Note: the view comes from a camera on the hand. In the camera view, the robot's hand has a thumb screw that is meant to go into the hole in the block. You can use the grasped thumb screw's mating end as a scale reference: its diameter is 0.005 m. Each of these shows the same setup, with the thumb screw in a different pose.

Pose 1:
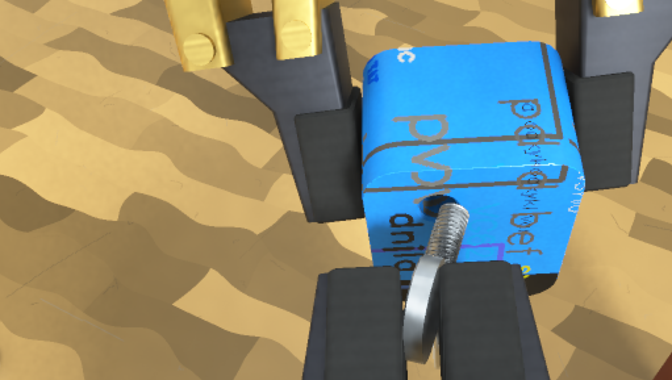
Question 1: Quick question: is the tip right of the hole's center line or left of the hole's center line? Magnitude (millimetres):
Right, 3 mm
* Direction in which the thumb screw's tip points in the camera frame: [0.27, -0.85, 0.45]

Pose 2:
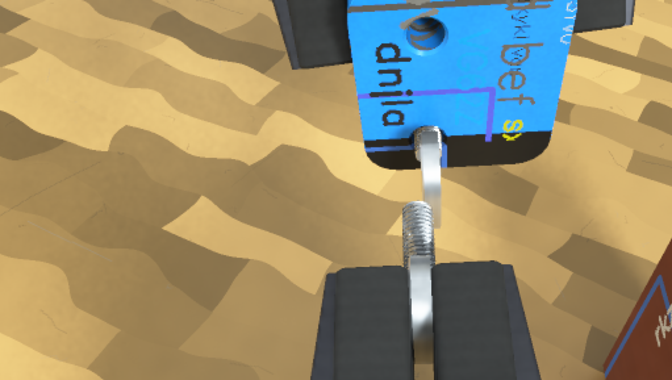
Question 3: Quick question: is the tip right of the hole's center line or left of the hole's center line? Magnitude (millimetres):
Left, 3 mm
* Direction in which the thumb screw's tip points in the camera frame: [-0.02, -0.88, 0.47]

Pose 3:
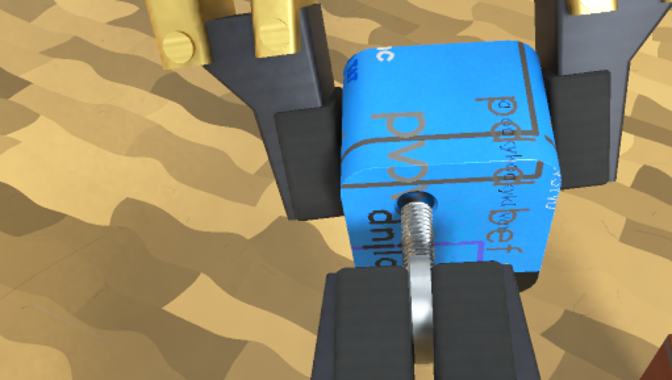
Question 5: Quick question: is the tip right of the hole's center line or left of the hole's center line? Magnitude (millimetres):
0 mm
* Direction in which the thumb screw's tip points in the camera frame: [-0.03, -0.87, 0.49]

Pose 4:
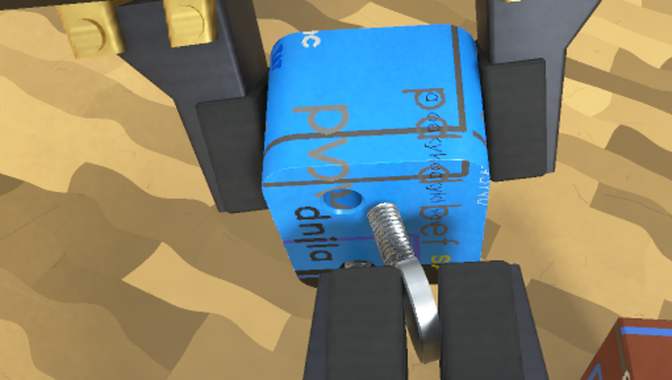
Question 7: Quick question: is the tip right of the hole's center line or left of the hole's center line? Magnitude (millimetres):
Right, 6 mm
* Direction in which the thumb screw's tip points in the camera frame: [-0.30, -0.86, 0.40]

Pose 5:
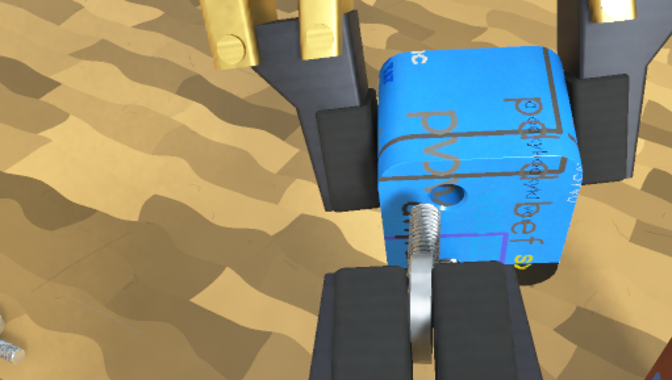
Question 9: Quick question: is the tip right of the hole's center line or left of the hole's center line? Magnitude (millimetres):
Left, 4 mm
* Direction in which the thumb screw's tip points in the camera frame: [0.04, -0.85, 0.52]

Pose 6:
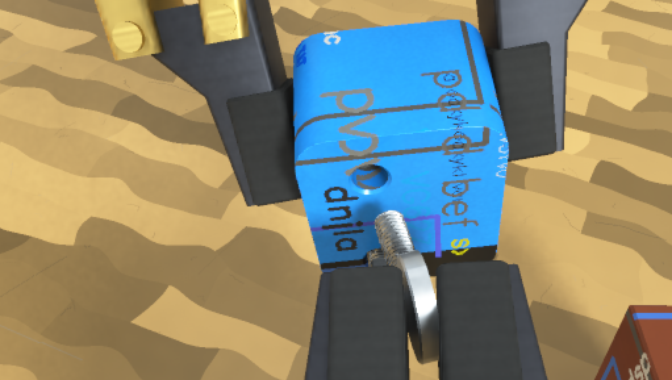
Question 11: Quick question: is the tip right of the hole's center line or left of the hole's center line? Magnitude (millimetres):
Right, 2 mm
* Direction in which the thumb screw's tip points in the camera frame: [-0.25, -0.78, 0.57]

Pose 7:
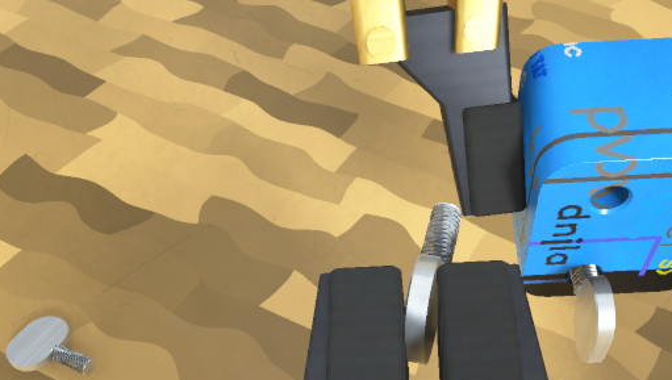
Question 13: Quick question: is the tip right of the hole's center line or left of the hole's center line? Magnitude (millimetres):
Left, 25 mm
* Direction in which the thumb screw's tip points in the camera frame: [0.22, -0.86, 0.47]

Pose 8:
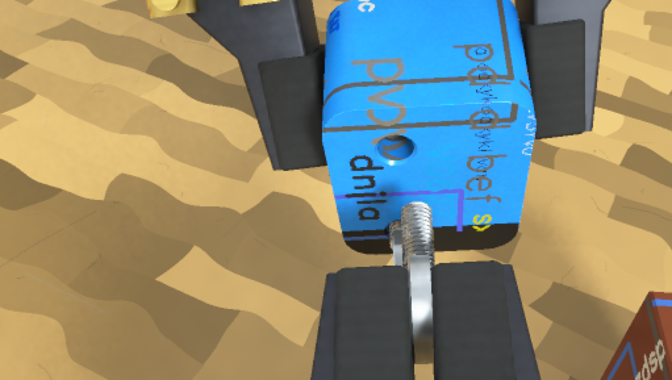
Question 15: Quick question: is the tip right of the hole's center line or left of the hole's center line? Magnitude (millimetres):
Right, 3 mm
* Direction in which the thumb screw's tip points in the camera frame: [-0.03, -0.87, 0.49]
